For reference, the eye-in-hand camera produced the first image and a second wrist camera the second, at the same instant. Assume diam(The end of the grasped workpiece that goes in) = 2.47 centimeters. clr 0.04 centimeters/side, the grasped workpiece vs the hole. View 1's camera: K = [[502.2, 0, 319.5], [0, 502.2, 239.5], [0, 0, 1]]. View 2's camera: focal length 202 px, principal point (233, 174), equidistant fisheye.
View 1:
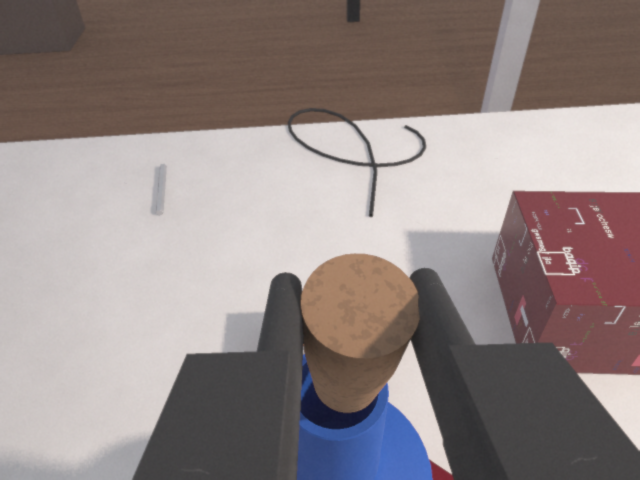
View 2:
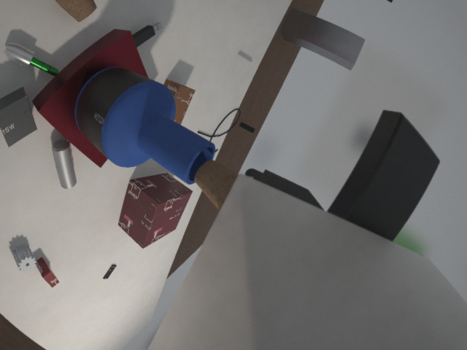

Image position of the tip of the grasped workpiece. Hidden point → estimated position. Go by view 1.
(346, 379)
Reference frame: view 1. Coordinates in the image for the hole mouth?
(335, 388)
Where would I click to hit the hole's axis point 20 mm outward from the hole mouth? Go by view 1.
(335, 349)
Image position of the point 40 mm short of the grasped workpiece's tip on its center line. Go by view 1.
(358, 314)
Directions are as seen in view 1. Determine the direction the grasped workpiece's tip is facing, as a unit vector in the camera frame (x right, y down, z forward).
[-0.03, 0.60, 0.80]
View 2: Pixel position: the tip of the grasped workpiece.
(205, 172)
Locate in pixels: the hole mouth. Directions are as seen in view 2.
(201, 164)
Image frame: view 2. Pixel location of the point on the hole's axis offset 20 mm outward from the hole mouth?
(226, 180)
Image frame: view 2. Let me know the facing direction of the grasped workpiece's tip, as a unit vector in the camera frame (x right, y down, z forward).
[-0.74, -0.57, 0.36]
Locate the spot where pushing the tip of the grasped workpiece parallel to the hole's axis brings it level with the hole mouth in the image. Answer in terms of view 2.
(199, 168)
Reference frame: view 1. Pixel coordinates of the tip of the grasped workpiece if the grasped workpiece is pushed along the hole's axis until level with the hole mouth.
(345, 388)
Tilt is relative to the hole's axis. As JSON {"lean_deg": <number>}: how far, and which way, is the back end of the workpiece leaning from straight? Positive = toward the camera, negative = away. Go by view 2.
{"lean_deg": 8}
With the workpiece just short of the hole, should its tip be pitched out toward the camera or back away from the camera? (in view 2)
Out toward the camera
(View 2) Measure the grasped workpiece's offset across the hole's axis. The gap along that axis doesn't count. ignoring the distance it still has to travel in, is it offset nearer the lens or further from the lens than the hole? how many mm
further from the lens, 1.0 mm
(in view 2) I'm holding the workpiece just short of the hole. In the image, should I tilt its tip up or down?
Down
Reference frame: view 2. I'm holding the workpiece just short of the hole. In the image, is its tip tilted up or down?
Up
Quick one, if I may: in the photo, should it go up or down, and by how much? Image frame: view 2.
Up, 2.8 mm
